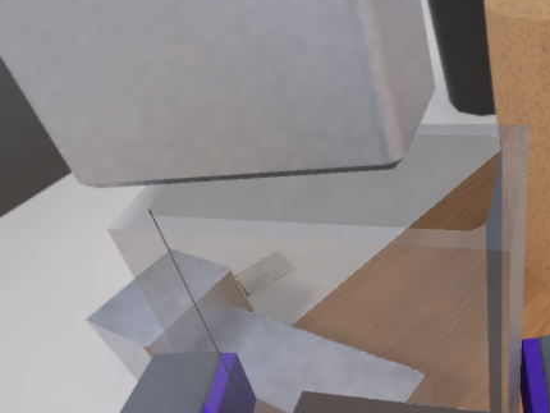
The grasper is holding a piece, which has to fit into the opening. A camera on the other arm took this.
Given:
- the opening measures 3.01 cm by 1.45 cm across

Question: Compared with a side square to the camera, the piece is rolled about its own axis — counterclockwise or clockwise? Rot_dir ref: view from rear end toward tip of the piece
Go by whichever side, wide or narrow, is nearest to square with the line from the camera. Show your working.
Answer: Across its tip, its midline runs from (130, 154) to (412, 130)
Square to the camera, that would run from (104, 195) to (407, 94)
So it's rolled about 32° clockwise
So: Clockwise
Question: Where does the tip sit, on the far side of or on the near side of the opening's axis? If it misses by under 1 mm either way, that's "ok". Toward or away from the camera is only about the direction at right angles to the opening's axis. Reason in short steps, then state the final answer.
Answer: Tip at (261, 143), opening at (328, 174)
Gap along the axis ≈ 3.3 mm
Pushed straight in, it lands at (271, 175)
Its miss has a component of 12.3 px to the far side
Scale that way ≈ 5.69 px/mm
Offset = 12.3 / 5.69 = 2.2 mm
So: Far side
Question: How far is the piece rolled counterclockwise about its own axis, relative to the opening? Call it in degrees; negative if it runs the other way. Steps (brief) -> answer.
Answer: Across its tip, its midline runs from (130, 154) to (412, 130)
Matched to the opening, that would run from (130, 154) to (412, 130)
So it's rolled about 0°
So: 0
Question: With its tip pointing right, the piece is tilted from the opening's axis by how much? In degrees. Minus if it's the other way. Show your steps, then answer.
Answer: Tip at (261, 143)
10 mm back along its center line: (217, 26)
If it were straight, that would be at (226, 27)
The difference has a component of 9.3 px left
At about 13.13 px/mm, that's 9.3 / 13.13 = 0.7 mm
Its rear end leans asin(0.7 / 10) = 4° that way, so its tip points right
So: 4
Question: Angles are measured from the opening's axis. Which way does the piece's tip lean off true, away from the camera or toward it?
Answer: Toward
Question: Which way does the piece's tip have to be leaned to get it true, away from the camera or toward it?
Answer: Away
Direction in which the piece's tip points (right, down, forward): [0.19, 0.75, 0.64]
